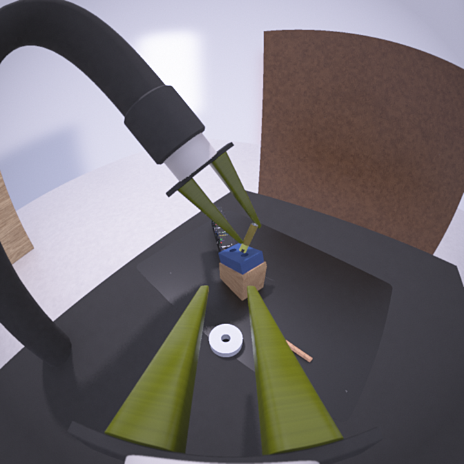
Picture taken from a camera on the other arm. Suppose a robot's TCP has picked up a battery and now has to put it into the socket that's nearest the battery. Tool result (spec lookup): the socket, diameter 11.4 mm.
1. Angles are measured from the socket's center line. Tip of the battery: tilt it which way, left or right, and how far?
34° to the right
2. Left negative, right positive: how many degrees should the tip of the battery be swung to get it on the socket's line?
34°
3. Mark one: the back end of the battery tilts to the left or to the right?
right
